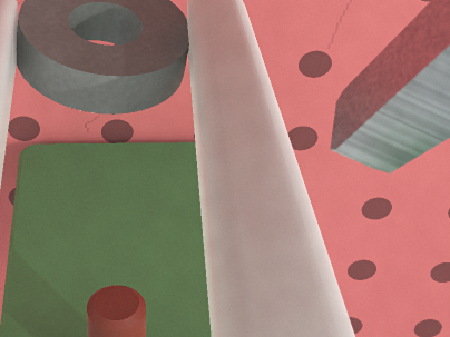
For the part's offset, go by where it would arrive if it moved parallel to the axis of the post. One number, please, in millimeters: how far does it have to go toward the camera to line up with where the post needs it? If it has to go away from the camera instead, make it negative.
+1 mm

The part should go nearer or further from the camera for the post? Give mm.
Nearer, 1 mm.

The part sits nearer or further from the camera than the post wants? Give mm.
Further, 1 mm.

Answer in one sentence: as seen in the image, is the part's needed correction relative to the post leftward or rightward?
Its needed correction is rightward.

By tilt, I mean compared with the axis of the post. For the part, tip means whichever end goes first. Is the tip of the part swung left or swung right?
It's swung left.
